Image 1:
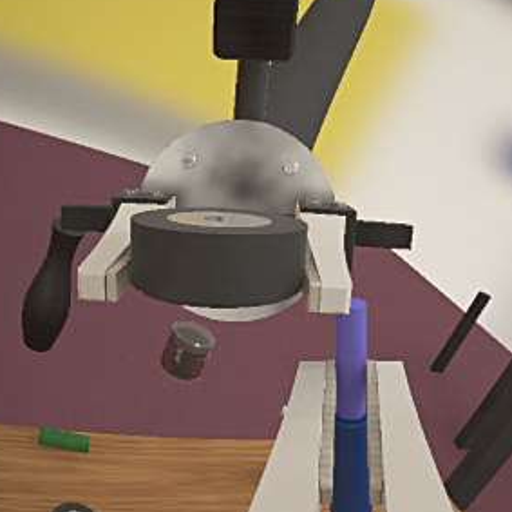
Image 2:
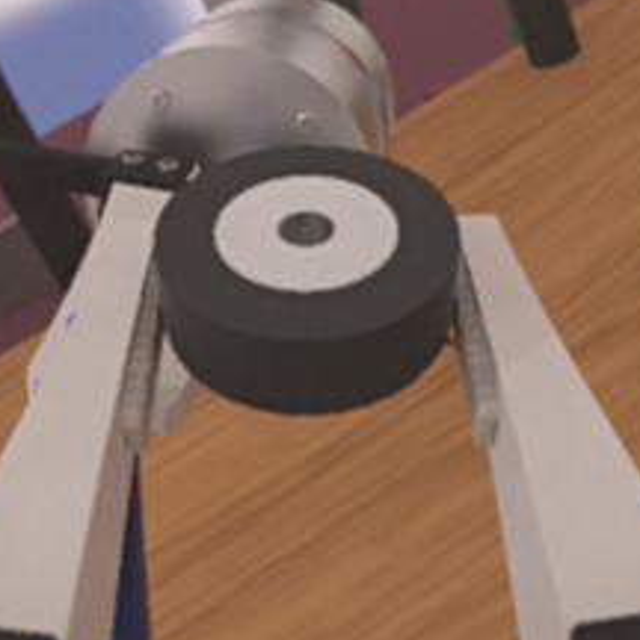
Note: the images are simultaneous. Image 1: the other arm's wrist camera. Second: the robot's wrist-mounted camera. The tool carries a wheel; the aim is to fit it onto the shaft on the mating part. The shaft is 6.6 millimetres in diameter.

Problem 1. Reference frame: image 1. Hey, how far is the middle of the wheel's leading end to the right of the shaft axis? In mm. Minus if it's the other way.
-27.5

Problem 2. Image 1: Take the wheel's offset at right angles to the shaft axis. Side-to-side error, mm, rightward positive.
-27.5 mm

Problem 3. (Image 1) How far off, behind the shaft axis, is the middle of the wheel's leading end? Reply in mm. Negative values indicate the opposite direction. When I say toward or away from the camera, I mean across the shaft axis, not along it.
-0.1

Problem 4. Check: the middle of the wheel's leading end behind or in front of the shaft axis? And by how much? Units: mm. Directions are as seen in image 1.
in front, 0.1 mm

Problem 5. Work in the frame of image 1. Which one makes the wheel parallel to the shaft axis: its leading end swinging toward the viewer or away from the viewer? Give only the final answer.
away

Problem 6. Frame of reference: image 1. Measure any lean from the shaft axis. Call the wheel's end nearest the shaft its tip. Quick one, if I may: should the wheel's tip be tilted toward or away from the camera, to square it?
Away

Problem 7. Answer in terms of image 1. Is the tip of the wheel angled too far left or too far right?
Too far left

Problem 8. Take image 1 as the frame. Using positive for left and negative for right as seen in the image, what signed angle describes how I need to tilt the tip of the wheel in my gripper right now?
-6°

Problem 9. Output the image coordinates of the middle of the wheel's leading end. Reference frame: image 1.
[216, 282]

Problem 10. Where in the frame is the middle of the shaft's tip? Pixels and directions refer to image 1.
[350, 303]

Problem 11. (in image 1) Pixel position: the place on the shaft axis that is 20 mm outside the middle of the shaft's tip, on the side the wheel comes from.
[350, 208]

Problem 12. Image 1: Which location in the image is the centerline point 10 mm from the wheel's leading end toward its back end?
[218, 234]

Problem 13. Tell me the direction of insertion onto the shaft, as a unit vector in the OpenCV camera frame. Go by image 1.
[0.00, 0.94, 0.34]

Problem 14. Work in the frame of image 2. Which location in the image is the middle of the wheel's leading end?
[307, 310]

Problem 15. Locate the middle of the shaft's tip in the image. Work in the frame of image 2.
[91, 323]

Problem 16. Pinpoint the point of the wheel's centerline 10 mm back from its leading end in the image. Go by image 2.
[306, 249]

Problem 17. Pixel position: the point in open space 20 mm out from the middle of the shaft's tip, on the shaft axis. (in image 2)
[83, 195]

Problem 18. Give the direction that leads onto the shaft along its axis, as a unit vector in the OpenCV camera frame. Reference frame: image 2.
[-0.09, 0.89, 0.44]

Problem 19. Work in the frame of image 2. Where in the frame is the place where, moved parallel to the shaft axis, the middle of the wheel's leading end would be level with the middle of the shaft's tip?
[303, 344]

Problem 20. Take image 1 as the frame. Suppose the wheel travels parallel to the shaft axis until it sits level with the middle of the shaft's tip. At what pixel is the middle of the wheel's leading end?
[219, 310]

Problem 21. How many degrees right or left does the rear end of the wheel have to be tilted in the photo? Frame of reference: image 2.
7° right.

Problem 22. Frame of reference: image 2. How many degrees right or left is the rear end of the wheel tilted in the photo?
7° left.
